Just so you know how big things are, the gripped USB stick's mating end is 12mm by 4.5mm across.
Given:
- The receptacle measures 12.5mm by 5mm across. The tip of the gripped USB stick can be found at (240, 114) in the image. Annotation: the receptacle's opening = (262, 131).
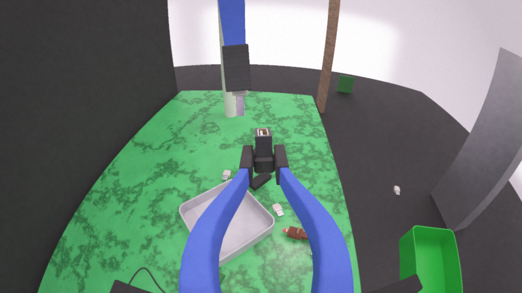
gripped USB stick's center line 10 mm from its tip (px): (240, 97)
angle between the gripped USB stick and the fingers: 4°
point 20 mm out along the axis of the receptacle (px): (261, 98)
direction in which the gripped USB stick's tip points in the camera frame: [0.00, 0.93, 0.38]
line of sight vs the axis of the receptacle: 72°

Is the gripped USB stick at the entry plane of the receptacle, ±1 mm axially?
no
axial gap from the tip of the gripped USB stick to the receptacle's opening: 10.9 mm
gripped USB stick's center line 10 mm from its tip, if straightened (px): (239, 97)
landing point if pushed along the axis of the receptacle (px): (241, 131)
